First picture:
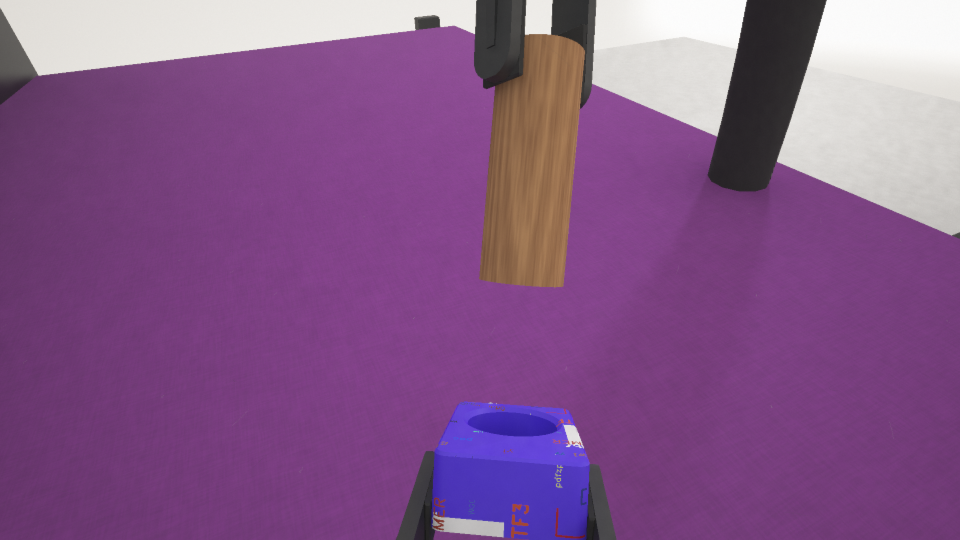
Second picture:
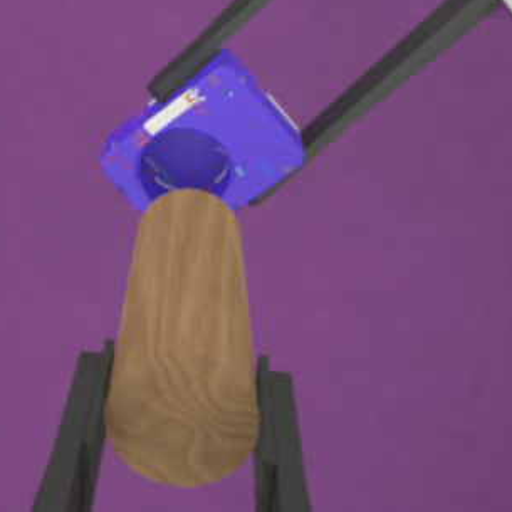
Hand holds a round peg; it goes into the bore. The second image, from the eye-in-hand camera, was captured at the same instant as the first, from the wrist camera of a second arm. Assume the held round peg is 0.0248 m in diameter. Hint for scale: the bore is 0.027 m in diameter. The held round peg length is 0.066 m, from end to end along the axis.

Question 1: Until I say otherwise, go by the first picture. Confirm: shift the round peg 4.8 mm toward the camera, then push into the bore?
No. That move goes the wrong way. Tilt the round peg's back end 2° left and 4° away from the camera, pivoting on its leading end. Move the round peg 4.8 mm away from the camera. Then push it straight in.
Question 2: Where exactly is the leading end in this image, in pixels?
[520, 282]
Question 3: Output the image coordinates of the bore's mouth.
[512, 420]
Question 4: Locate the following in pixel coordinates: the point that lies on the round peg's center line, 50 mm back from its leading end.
[535, 110]
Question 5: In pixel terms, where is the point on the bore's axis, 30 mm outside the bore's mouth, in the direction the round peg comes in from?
[517, 321]
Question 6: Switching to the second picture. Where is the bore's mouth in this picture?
[183, 174]
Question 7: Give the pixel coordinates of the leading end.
[189, 237]
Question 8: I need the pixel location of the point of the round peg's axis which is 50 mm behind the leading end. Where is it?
[184, 360]
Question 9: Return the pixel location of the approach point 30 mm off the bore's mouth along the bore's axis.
[178, 225]
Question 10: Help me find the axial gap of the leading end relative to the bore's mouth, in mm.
41.9 mm
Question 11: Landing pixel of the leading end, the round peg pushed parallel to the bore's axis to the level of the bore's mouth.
[195, 164]
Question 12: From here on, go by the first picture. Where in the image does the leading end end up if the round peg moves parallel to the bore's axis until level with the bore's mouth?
[514, 425]
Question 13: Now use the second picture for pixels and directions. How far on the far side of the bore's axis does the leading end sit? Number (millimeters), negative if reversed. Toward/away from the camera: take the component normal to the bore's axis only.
-3.8
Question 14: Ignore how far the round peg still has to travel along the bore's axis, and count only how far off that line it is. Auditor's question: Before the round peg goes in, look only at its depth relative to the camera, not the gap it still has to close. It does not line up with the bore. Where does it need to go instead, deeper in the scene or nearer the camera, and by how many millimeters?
Deeper in the scene, 3.8 mm
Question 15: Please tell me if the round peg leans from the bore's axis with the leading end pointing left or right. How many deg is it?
Left, 1°
